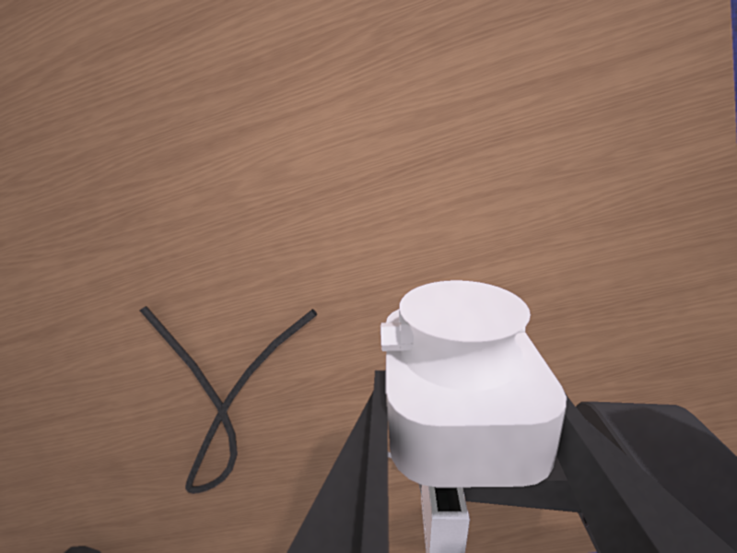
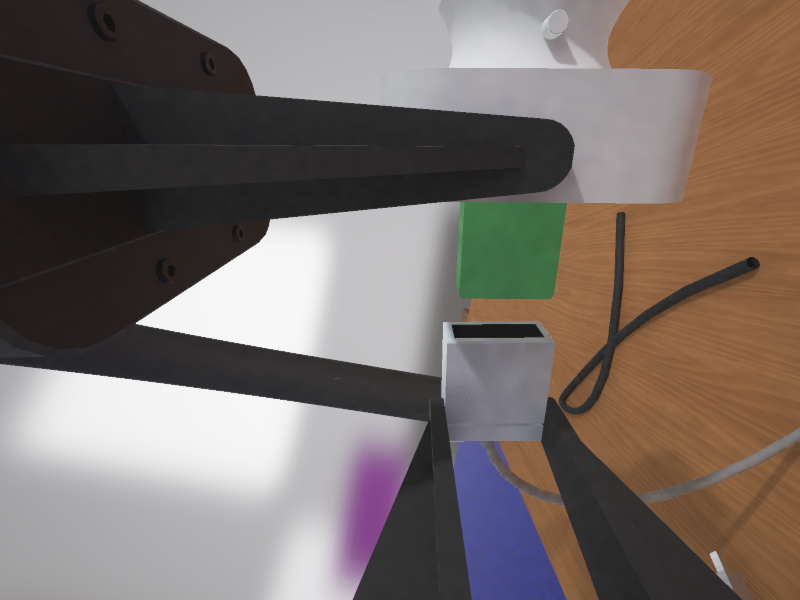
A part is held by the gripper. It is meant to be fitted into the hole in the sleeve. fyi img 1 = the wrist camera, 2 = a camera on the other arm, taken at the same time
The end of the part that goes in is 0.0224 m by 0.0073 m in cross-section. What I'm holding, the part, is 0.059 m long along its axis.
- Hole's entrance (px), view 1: (444, 479)
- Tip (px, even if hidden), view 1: (455, 456)
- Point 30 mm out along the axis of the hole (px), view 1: (449, 417)
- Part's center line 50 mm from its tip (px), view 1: (460, 334)
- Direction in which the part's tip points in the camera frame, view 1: [0.05, 0.92, 0.38]
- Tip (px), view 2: (502, 294)
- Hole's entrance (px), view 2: (496, 330)
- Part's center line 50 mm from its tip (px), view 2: (525, 62)
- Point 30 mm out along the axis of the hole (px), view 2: (505, 217)
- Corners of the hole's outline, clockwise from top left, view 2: (451, 324), (535, 323), (544, 337), (454, 338)
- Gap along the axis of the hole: 11.7 mm
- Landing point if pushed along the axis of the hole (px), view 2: (499, 336)
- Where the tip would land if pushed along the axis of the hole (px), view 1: (452, 479)

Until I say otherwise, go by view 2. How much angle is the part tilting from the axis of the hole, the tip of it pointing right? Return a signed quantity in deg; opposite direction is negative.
-1

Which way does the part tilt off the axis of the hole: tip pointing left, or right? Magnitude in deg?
Left, 1°

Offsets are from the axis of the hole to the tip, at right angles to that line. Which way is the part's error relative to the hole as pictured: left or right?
Right

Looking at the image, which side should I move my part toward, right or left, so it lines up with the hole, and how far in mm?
Left, 0.8 mm

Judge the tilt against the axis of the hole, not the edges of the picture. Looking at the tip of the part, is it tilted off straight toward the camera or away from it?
Toward

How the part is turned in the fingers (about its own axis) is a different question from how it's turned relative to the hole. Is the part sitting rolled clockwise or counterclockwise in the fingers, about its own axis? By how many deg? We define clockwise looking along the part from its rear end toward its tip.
0°

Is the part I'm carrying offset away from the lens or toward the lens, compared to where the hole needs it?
It's offset toward the lens.

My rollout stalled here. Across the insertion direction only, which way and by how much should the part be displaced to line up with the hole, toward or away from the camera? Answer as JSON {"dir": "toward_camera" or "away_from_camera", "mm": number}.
{"dir": "away_from_camera", "mm": 3.0}
